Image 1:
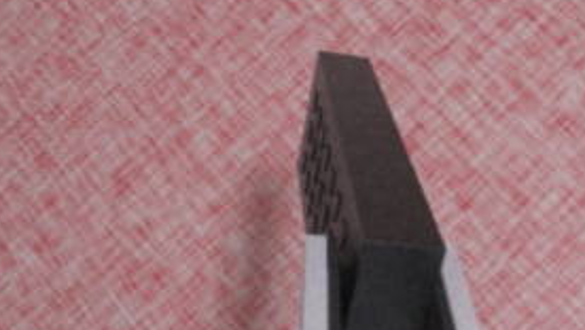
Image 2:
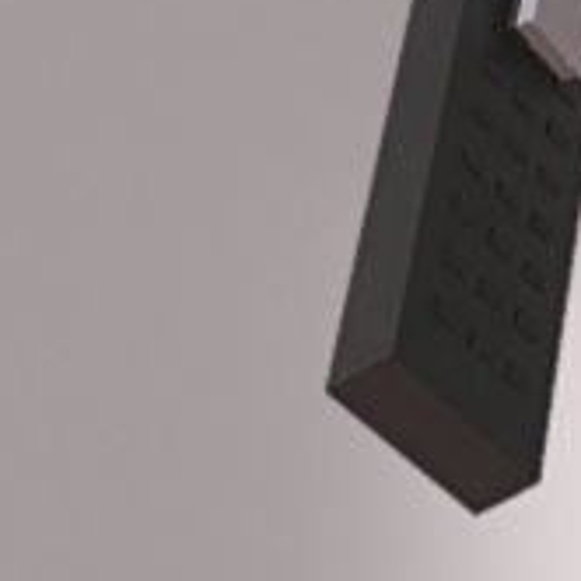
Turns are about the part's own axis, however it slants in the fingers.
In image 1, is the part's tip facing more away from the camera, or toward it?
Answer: away
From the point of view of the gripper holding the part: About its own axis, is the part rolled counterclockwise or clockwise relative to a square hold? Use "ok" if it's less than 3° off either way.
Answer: clockwise
